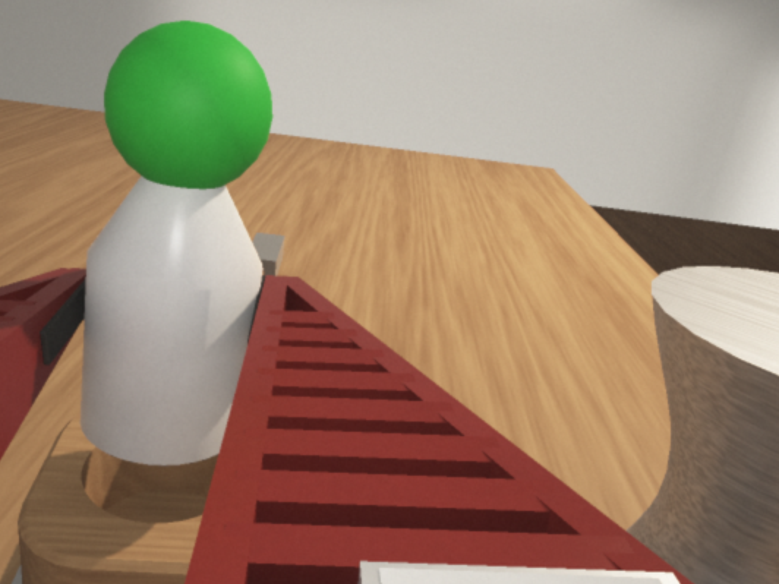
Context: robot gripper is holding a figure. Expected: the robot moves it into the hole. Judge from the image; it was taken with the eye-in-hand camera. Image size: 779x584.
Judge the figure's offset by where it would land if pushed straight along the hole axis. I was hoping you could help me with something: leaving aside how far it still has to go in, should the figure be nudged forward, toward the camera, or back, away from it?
back
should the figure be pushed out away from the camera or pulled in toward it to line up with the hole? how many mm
pushed out away from the camera, 2.9 mm
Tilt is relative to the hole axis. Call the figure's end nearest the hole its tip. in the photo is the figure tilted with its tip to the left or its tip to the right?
left
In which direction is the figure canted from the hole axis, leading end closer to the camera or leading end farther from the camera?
closer
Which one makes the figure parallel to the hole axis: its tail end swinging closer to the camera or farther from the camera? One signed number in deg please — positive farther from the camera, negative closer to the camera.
-3
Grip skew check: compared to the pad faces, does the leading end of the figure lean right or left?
left
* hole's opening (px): (164, 467)
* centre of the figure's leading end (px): (163, 420)
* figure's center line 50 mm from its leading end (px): (191, 96)
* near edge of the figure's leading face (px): (161, 465)
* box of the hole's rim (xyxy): [82, 422, 242, 523]
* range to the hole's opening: 12.0 cm
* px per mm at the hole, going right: 6.1
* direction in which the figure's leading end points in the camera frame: [-0.14, 0.94, 0.32]
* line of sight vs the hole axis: 52°
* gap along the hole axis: 11.2 mm
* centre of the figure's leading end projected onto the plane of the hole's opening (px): (161, 478)
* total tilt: 4°
